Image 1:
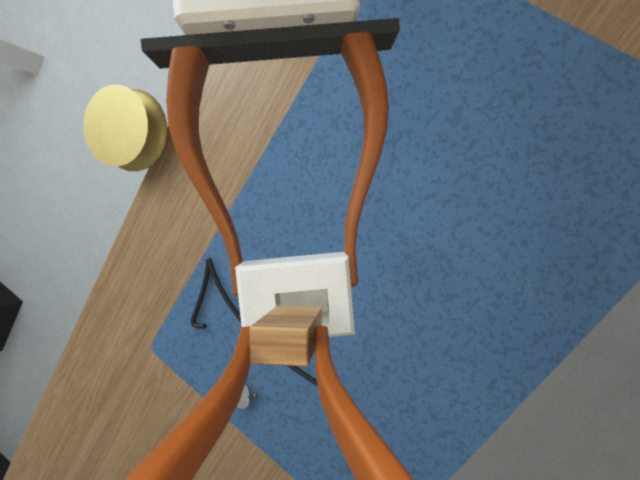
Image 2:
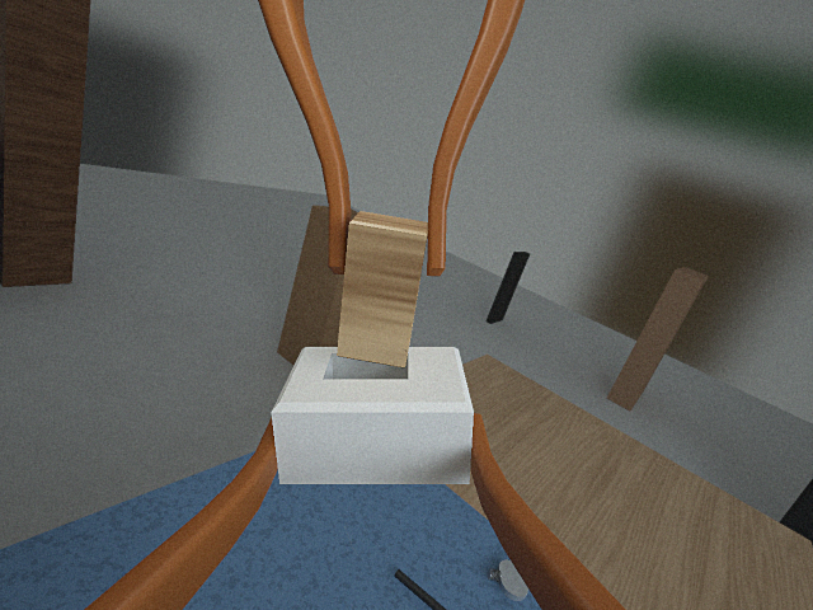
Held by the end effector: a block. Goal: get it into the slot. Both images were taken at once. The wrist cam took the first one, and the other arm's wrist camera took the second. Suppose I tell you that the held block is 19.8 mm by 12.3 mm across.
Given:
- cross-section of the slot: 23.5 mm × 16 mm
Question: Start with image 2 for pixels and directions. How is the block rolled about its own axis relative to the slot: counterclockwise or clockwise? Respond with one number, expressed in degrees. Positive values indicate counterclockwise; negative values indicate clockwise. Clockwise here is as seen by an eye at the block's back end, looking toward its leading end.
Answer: -5
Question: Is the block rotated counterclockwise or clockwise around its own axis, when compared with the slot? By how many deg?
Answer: clockwise, 5°
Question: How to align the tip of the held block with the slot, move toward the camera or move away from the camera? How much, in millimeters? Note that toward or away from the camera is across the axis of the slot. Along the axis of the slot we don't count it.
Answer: toward, 4.1 mm
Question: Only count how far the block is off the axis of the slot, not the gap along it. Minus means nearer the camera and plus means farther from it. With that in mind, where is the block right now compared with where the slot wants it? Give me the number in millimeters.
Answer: +4.1 mm
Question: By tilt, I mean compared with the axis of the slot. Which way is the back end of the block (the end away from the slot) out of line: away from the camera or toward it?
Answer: Toward it
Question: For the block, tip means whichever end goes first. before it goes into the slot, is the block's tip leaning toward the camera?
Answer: no
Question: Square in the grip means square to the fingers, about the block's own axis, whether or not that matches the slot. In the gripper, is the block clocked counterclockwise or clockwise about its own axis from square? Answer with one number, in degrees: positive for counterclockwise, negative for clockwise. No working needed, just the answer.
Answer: 0
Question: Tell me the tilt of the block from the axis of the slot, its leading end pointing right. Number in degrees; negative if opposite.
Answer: -8
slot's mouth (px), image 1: [302, 308]
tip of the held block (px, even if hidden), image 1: [299, 319]
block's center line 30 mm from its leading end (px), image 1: [284, 338]
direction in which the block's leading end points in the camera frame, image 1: [0.12, -0.01, 0.99]
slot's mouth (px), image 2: [367, 365]
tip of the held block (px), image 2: [374, 352]
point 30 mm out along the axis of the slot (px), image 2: [364, 265]
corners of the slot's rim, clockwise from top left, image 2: [331, 353], [408, 353], [408, 379], [322, 379]
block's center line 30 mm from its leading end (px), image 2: [386, 257]
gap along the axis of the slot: 2.1 mm
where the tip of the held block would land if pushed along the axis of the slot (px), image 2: [374, 359]
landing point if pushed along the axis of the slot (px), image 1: [299, 318]
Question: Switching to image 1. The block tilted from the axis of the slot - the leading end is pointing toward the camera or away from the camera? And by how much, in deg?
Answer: away, 2°
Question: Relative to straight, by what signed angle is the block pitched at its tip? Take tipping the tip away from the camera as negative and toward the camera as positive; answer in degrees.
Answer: -2°
